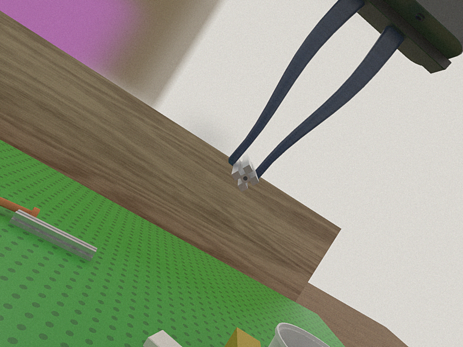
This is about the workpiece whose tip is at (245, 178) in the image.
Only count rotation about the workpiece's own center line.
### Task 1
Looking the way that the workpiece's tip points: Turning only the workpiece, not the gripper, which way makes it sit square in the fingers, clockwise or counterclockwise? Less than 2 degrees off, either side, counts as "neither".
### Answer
clockwise
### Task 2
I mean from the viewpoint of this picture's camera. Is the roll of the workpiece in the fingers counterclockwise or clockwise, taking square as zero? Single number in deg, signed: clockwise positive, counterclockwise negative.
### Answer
20.6
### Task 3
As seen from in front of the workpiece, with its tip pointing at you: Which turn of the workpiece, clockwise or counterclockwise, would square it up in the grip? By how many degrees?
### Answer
20.6 degrees counterclockwise
